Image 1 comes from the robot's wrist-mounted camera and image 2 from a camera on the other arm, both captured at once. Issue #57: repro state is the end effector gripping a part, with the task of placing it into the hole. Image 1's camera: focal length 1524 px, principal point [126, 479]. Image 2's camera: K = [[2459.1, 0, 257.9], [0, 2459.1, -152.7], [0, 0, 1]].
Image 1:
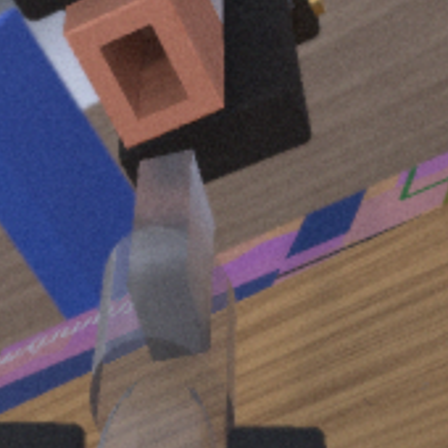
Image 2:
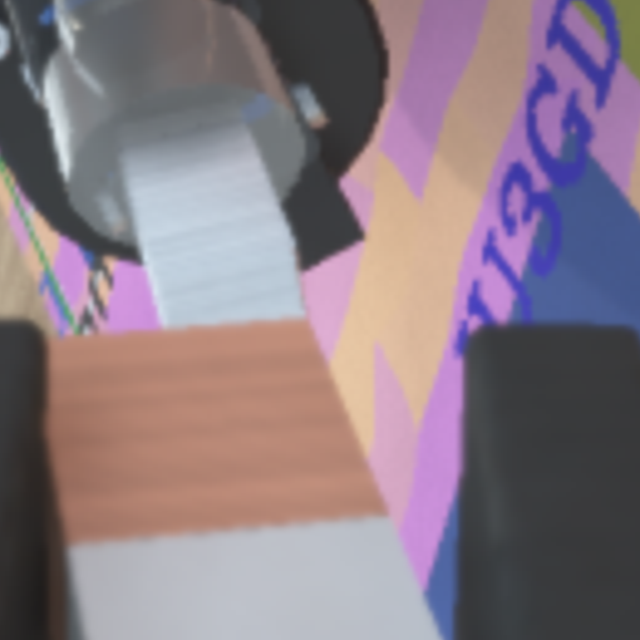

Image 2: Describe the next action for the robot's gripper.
Roll the part 10° counterclockwise, as seen from its rear end. Move the part 5.9 mm left and 3.0 mm to the near side. Then push it straight in.
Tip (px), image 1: [177, 189]
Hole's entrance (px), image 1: [144, 73]
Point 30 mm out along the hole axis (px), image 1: [134, 220]
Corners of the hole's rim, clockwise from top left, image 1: [98, 47], [151, 23], [189, 98], [138, 120]
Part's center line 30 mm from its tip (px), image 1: [165, 367]
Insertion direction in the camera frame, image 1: [0.04, -0.67, 0.74]
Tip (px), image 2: [233, 302]
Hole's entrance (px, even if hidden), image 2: [169, 420]
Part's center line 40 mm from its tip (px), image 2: [148, 54]
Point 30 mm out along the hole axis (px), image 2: [106, 195]
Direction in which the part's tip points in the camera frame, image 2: [0.18, 0.32, -0.93]
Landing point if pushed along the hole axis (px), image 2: [279, 431]
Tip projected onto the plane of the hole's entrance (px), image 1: [179, 115]
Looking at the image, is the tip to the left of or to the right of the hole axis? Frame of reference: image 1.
Right
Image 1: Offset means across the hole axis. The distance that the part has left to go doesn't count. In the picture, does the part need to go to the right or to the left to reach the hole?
It needs to go to the left.
